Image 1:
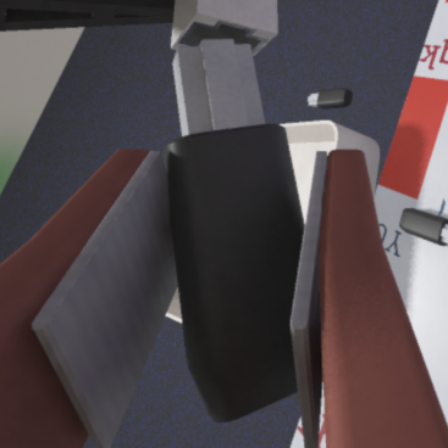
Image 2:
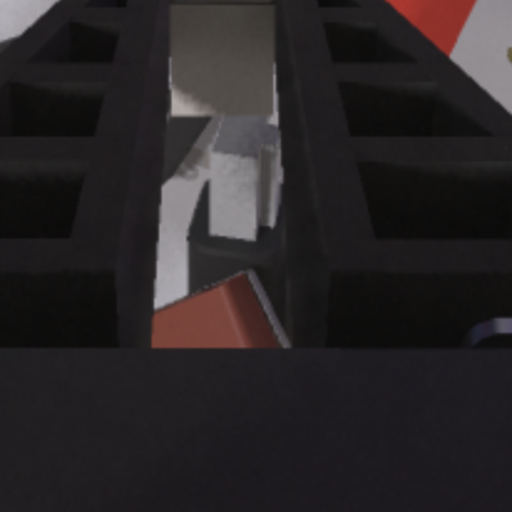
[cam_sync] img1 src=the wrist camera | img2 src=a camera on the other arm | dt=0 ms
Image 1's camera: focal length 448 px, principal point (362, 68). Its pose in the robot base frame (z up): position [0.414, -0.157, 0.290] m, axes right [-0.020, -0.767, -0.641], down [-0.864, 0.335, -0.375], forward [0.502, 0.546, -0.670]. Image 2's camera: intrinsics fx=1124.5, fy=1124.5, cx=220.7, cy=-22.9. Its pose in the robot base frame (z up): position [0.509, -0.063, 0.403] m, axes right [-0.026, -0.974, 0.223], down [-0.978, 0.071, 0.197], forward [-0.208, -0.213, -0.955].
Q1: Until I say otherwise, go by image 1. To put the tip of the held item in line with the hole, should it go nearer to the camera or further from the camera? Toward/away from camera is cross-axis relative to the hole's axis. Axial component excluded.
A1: further
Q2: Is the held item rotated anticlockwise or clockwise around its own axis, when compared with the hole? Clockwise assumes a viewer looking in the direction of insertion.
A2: anticlockwise
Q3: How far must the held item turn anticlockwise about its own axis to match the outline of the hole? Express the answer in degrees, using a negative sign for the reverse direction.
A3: -11
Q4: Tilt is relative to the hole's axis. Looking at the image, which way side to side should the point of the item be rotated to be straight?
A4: Right
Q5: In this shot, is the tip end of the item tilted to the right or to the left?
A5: It's tilted to the left.
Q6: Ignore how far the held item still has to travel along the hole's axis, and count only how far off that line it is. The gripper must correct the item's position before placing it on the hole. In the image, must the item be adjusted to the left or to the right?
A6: To the right
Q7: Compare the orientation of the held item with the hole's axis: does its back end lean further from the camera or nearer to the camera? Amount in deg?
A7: further, 4°
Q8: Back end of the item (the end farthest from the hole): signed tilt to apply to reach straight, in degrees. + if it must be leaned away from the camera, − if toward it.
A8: -4°
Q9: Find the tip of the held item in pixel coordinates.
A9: (211, 52)
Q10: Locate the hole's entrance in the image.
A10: (223, 41)
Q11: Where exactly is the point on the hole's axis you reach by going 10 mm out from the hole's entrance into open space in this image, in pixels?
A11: (221, 92)
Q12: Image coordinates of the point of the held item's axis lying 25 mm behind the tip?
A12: (235, 202)
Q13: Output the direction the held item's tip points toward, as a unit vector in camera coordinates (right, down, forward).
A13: [-0.24, -0.92, 0.30]
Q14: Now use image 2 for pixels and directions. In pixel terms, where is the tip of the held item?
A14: (241, 130)
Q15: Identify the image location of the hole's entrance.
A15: (222, 93)
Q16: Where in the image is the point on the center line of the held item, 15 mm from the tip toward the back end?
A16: (239, 211)
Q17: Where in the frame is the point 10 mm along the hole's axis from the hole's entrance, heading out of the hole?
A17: (222, 156)
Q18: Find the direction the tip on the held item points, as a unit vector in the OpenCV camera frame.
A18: [0.00, -0.87, -0.50]
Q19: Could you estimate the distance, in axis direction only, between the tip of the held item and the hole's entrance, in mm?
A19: 4 mm
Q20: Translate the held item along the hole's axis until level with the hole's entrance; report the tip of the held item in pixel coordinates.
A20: (241, 102)
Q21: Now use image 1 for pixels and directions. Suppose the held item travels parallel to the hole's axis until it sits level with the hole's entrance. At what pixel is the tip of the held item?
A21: (212, 30)
